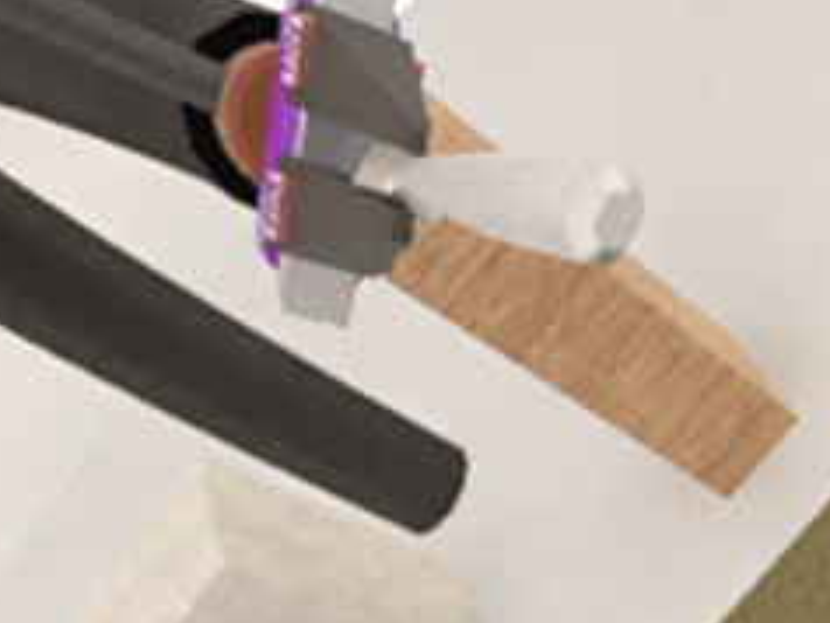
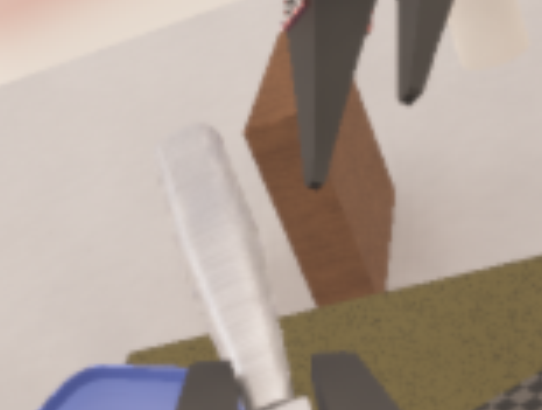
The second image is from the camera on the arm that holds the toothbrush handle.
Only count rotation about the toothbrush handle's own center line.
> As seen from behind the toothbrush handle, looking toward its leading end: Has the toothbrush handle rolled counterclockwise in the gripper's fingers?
yes
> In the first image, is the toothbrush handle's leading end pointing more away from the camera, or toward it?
toward
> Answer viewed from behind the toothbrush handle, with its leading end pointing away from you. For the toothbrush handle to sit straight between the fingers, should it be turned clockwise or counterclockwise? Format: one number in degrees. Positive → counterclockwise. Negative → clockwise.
-20
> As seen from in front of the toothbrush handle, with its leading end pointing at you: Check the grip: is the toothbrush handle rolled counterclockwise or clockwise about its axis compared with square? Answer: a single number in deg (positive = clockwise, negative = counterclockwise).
20
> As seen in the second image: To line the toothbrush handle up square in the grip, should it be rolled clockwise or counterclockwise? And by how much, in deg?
20° clockwise
